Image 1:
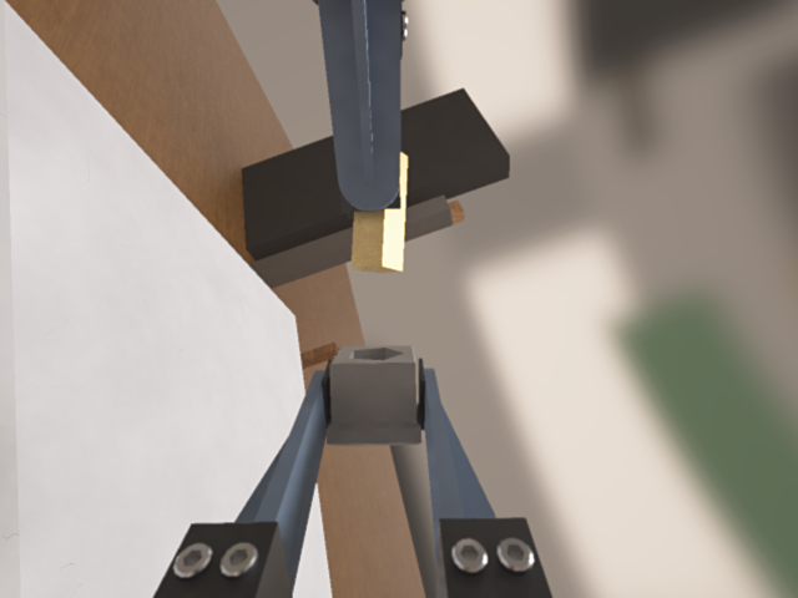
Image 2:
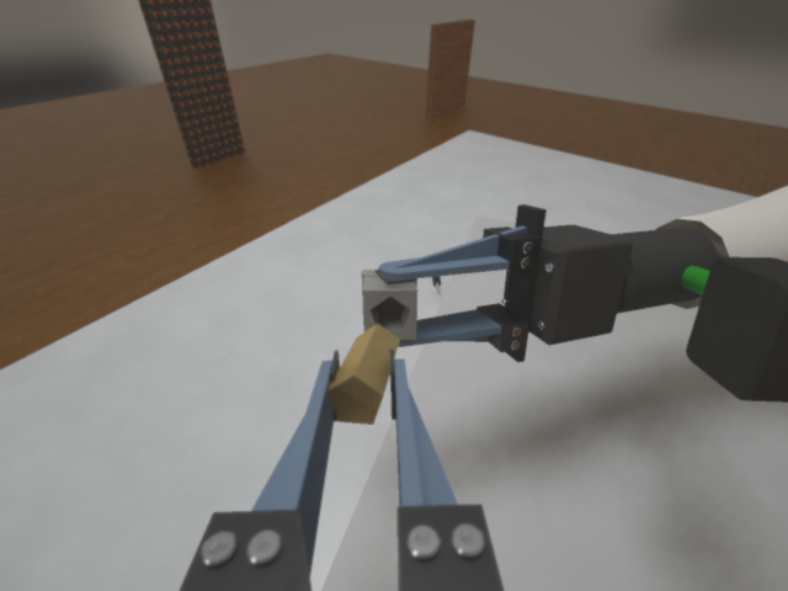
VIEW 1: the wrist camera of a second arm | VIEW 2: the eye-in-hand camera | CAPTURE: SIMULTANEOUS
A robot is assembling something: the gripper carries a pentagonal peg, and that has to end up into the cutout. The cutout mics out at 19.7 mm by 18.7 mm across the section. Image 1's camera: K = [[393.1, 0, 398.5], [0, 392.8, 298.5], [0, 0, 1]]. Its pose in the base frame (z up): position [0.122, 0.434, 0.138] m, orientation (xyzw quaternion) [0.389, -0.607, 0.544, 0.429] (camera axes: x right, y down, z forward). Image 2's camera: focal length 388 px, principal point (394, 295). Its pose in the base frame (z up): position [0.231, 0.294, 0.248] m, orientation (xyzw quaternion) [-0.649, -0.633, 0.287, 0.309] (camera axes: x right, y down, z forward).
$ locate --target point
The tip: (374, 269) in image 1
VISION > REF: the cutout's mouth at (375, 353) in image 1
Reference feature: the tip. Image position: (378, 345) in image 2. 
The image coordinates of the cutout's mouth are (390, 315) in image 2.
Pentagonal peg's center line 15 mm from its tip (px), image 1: (377, 228)
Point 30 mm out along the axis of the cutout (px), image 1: (373, 267)
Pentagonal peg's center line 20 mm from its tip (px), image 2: (368, 368)
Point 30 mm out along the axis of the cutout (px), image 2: (391, 346)
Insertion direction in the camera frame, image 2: [-0.02, -0.37, 0.93]
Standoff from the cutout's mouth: 29.4 mm
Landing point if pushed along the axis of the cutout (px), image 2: (379, 315)
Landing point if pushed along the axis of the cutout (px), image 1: (376, 350)
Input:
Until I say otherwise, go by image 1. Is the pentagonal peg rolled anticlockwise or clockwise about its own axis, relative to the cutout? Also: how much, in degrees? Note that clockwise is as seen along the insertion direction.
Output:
1° anticlockwise
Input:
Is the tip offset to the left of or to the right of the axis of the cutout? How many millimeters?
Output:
0.6 mm right
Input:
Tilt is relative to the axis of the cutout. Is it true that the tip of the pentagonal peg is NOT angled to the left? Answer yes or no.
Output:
no
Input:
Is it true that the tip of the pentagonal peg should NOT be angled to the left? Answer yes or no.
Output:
yes
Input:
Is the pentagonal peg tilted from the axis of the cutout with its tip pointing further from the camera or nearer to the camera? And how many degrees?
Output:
9° nearer
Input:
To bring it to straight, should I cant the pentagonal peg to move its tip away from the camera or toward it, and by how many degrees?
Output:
Tip away from the camera, 9°
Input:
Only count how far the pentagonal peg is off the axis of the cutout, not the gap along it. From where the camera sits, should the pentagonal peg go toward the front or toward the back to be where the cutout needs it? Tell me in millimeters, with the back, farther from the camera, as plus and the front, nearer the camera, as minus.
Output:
-5.4 mm
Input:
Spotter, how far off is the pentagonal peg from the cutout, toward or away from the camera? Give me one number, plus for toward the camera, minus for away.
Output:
-5.4 mm
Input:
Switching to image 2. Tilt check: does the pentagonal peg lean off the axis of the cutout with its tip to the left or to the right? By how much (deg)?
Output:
9° right
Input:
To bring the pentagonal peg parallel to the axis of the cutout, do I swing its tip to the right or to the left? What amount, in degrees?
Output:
9° left
